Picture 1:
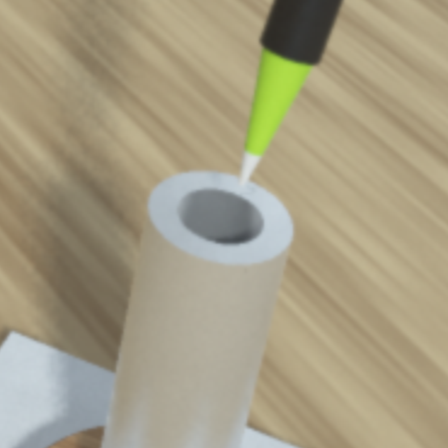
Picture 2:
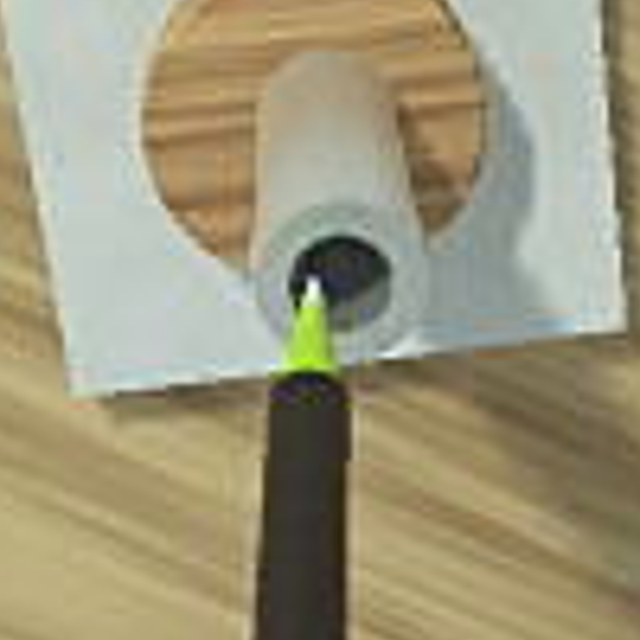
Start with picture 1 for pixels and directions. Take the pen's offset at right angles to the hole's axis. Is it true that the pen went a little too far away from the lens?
No

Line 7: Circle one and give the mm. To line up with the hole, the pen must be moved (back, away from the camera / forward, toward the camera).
Back, away from the camera, 5.6 mm

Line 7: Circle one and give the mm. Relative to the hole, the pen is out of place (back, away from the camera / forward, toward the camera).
Forward, toward the camera, 5.6 mm

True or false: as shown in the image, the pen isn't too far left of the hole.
True

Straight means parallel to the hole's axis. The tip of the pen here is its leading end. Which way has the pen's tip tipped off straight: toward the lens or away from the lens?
Toward the lens, by 13°.

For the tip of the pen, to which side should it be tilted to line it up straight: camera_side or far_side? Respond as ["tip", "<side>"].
["tip", "far_side"]

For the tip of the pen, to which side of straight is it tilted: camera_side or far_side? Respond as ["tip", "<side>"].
["tip", "camera_side"]

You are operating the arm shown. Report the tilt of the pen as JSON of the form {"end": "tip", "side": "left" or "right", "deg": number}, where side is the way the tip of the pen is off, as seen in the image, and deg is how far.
{"end": "tip", "side": "left", "deg": 7}

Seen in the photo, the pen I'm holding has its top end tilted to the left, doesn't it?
No

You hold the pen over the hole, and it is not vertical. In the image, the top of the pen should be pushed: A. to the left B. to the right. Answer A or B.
A
